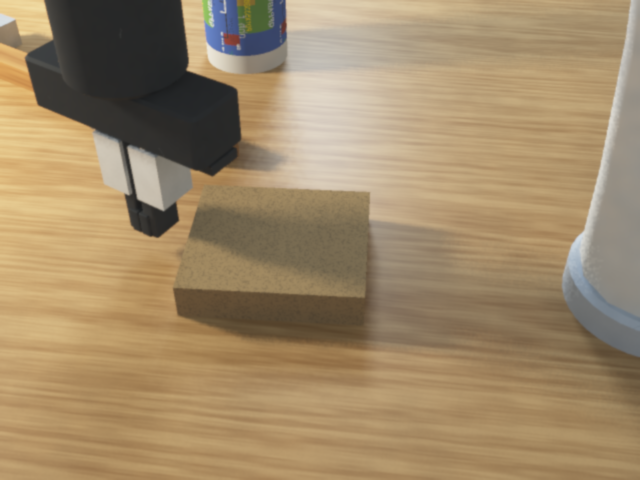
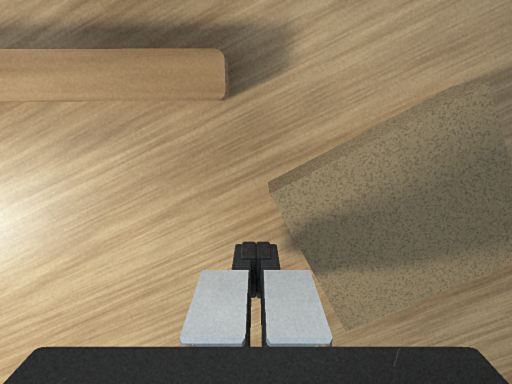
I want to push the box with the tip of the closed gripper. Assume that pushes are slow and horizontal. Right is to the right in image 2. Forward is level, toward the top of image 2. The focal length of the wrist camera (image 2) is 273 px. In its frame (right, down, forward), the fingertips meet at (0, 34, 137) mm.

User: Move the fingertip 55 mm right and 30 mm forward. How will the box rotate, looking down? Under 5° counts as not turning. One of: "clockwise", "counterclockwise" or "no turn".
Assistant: clockwise

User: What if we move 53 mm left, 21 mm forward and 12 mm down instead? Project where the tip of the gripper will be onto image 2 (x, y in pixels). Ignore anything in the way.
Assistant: (153, 212)

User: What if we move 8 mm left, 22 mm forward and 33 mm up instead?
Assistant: (232, 256)
